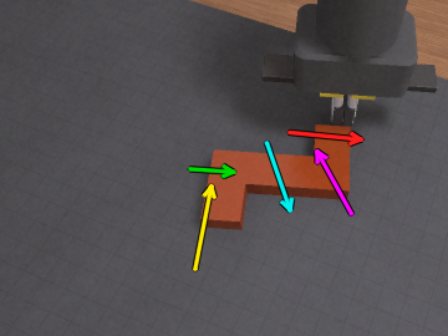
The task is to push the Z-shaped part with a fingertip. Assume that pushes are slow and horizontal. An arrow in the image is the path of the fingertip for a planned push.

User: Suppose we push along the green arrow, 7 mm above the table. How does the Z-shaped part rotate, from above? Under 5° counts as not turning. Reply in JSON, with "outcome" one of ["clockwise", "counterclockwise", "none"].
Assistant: {"outcome": "none"}
